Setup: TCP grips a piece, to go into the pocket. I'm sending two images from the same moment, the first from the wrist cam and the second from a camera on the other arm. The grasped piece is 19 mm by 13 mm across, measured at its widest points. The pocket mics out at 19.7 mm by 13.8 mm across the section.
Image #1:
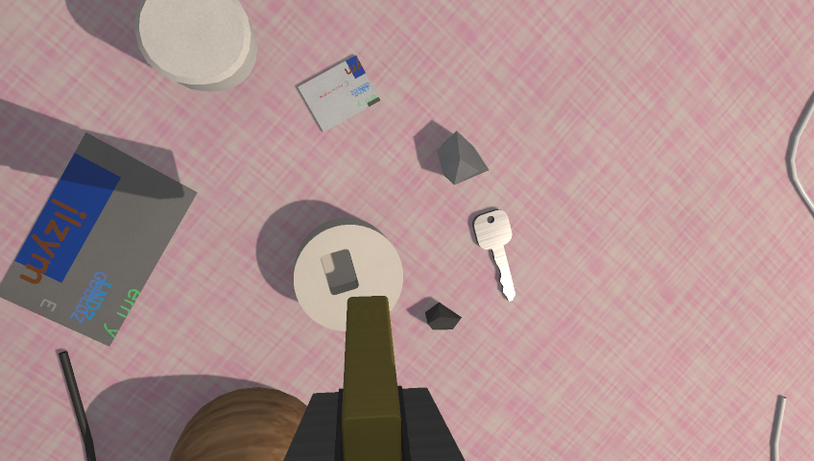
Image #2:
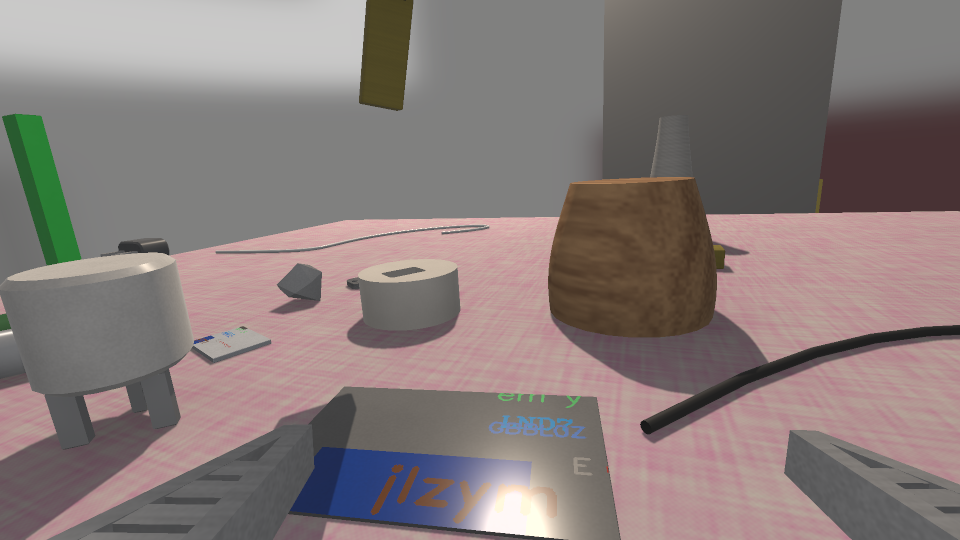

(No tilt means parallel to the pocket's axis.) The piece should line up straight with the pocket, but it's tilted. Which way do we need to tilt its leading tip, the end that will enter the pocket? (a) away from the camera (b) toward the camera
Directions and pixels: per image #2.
b
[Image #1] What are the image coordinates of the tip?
[368, 322]
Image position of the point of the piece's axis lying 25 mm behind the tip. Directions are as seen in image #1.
[369, 366]
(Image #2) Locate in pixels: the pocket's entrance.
[403, 272]
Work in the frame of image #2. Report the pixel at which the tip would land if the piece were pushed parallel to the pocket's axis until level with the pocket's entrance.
[397, 270]
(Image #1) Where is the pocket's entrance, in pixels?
[339, 272]
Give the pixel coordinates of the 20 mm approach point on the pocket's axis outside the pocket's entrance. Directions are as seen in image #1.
[342, 282]
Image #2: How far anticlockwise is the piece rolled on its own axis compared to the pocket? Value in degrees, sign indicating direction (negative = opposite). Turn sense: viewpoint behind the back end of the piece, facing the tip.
-13
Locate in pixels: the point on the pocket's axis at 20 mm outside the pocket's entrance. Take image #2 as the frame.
[399, 233]
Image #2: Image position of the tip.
[380, 106]
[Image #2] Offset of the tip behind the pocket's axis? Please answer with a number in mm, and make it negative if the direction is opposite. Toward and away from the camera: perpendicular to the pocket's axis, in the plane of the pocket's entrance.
+4.1
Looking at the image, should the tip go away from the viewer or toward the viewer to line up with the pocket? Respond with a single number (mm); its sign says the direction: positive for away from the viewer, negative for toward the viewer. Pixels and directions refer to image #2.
-4.1
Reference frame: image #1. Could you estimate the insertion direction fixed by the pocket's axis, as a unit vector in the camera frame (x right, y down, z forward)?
[-0.18, -0.16, 0.97]
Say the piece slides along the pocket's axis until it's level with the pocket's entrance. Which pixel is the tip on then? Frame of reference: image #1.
[349, 267]
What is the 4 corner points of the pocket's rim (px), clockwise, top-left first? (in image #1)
[319, 256], [348, 248], [359, 287], [331, 296]
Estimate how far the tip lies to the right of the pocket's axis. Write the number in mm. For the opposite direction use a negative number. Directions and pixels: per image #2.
-2.9
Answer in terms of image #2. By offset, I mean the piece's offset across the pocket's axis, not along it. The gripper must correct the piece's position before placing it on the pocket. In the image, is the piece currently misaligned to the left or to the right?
To the left
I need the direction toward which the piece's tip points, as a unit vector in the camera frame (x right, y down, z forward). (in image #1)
[-0.08, -0.34, 0.94]
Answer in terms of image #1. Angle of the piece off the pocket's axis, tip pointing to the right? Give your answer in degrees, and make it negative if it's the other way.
+5
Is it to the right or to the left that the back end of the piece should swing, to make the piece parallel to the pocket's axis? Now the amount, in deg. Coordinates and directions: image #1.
5° right
